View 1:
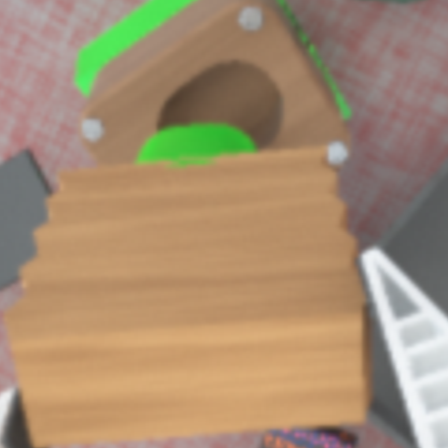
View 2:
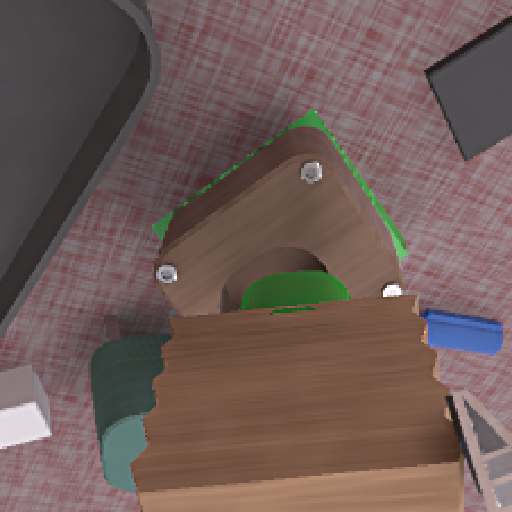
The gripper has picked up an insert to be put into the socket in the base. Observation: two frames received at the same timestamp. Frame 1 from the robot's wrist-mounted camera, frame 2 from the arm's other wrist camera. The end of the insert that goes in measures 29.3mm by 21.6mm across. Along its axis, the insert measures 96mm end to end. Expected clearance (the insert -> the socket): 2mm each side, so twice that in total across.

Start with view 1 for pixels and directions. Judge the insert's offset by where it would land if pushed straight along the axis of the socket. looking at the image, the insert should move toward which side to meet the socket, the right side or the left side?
the right side
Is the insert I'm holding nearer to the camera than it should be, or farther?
It's farther than it should be.
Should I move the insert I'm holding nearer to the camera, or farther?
I should move it nearer.
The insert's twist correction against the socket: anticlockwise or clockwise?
The twist correction is anticlockwise.
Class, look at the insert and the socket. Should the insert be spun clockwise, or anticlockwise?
anticlockwise
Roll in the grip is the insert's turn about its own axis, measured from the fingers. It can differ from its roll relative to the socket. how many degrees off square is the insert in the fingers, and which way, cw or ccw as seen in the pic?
18° cw
